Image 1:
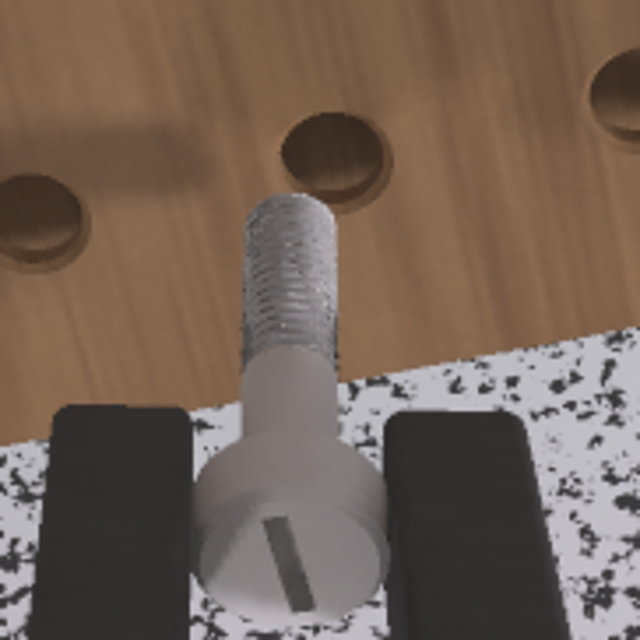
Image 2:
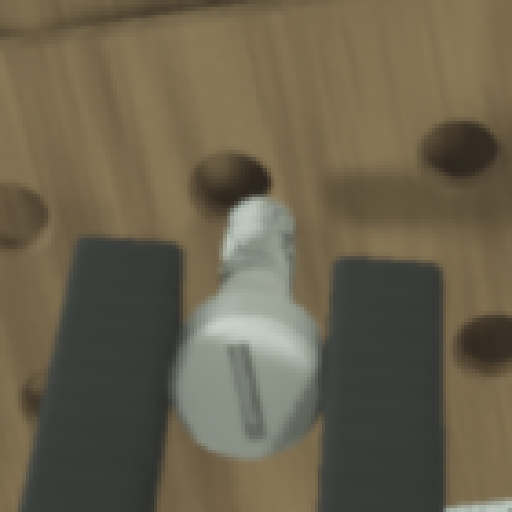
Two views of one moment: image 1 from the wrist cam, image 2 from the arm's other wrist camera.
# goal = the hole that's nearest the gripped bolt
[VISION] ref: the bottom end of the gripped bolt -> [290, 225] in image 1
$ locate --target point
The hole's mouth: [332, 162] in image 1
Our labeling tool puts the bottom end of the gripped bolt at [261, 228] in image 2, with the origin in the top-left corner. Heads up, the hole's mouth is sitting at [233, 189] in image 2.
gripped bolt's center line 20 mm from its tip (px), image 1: [289, 440]
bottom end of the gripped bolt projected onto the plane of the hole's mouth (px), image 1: [288, 172]
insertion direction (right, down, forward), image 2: [0.05, -0.41, 0.91]
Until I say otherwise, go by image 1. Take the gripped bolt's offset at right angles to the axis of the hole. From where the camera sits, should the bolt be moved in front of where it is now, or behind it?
in front
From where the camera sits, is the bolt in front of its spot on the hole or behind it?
behind
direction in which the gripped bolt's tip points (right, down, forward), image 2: [0.03, -0.24, 0.97]
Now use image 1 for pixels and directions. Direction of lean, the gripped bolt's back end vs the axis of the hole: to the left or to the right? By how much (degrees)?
left, 1°
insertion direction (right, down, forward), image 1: [0.05, -0.50, 0.86]
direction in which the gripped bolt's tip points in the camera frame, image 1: [0.06, -0.65, 0.76]
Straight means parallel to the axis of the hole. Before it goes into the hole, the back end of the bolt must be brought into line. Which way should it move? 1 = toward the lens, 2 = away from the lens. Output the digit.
1
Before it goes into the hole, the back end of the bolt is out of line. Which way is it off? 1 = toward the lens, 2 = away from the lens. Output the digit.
2
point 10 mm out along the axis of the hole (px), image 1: [335, 236]
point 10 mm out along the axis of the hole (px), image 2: [226, 251]
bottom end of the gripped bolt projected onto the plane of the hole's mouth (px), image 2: [265, 184]
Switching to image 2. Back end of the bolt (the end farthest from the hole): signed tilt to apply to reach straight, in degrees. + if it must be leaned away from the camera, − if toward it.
10°
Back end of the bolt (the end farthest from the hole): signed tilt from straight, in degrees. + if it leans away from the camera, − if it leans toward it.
-10°
